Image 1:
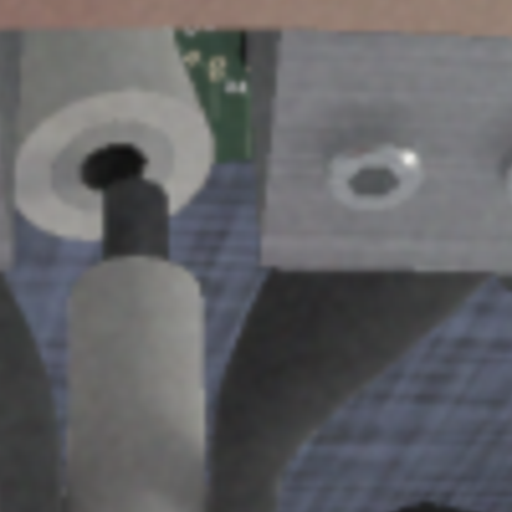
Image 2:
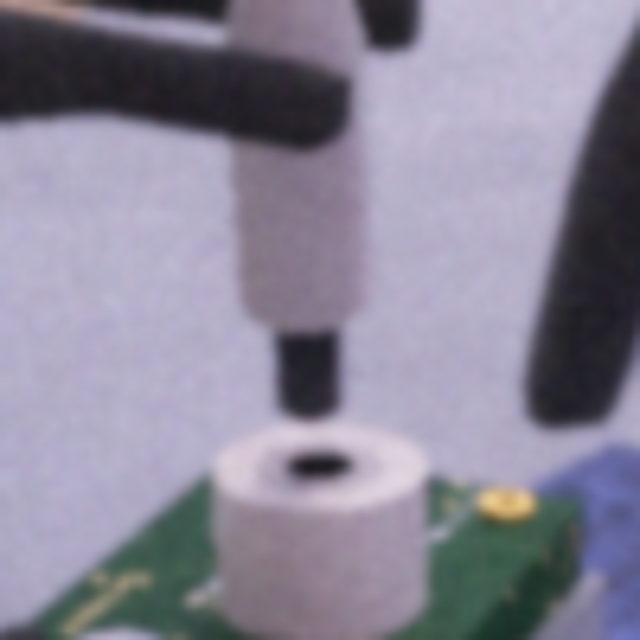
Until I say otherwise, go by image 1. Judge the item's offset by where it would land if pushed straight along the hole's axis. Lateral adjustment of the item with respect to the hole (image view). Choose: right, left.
Left
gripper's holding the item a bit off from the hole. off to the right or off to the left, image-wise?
to the right
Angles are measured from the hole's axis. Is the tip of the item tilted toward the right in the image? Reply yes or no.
yes
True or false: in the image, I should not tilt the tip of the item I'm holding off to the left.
False
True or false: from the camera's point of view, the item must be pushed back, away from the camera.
True
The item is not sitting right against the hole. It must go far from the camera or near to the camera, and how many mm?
Far from the camera, by 0.9 mm.
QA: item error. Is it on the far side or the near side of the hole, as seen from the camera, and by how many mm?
Near side, 0.9 mm
